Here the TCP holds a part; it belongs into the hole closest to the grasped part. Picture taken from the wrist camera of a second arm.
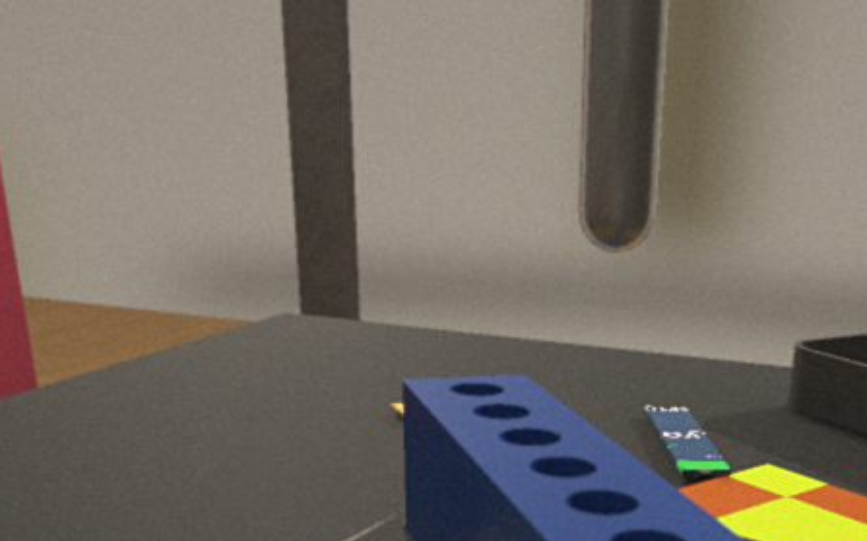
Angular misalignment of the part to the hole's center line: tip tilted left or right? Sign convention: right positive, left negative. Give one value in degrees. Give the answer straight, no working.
+1
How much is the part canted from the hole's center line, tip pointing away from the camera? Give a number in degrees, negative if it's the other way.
+1
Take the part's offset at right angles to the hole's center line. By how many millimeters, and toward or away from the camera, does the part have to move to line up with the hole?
3.9 mm toward the camera.
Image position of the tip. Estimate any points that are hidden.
(615, 251)
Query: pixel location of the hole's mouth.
(602, 502)
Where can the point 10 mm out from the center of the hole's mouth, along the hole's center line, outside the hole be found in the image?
(605, 450)
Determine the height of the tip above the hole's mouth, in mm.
44.9
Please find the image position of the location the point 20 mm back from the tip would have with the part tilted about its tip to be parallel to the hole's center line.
(622, 126)
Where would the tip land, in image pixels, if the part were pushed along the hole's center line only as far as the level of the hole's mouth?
(600, 494)
